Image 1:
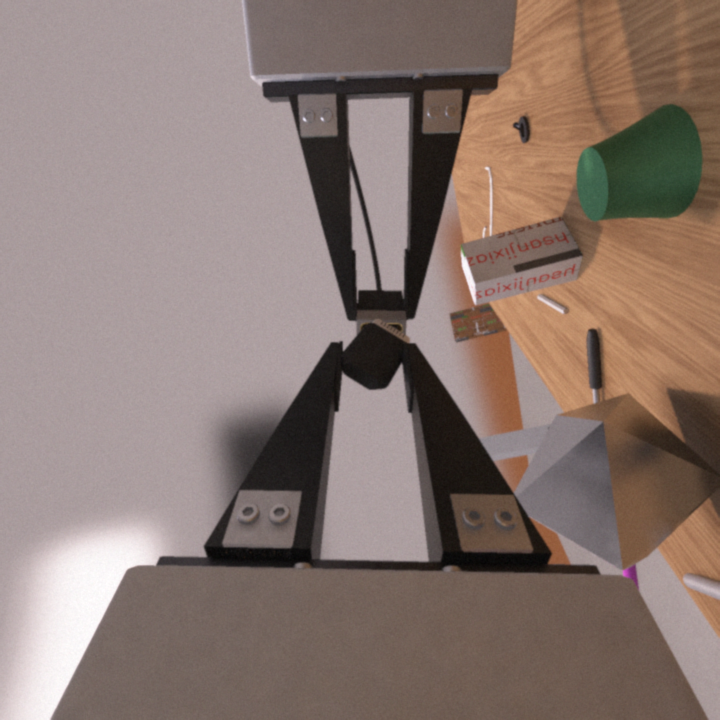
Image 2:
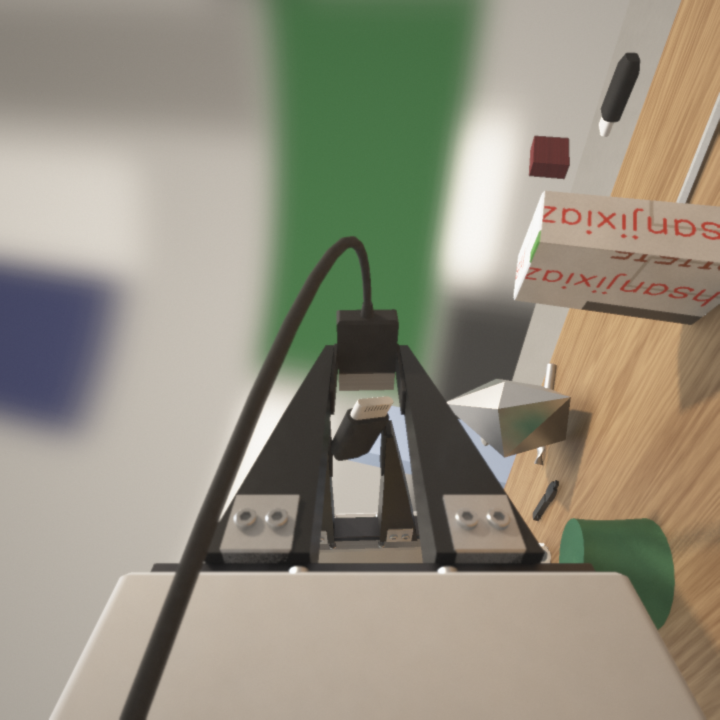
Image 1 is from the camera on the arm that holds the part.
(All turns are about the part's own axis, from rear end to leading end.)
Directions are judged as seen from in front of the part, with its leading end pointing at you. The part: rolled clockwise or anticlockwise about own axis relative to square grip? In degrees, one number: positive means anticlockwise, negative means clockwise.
+23.7

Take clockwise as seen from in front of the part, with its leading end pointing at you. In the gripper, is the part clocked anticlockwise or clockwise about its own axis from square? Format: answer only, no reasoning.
anticlockwise

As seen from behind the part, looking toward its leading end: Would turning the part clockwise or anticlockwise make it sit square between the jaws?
anticlockwise

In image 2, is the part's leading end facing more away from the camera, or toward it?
toward
